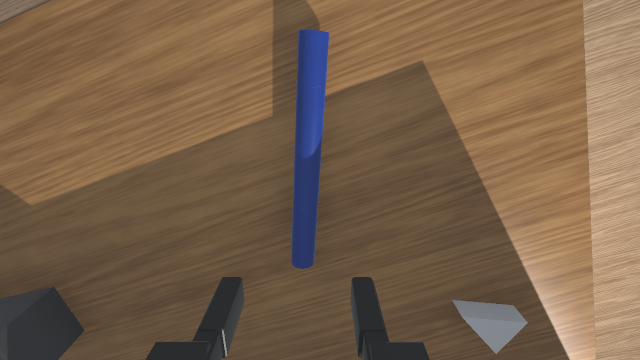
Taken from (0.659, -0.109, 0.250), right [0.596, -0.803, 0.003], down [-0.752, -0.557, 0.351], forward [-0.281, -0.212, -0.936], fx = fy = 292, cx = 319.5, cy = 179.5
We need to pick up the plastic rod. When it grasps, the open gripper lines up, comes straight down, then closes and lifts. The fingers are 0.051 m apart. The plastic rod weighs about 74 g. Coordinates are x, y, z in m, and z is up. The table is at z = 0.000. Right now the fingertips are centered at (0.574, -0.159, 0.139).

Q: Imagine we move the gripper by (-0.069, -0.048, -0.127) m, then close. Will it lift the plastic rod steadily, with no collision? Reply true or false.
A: false
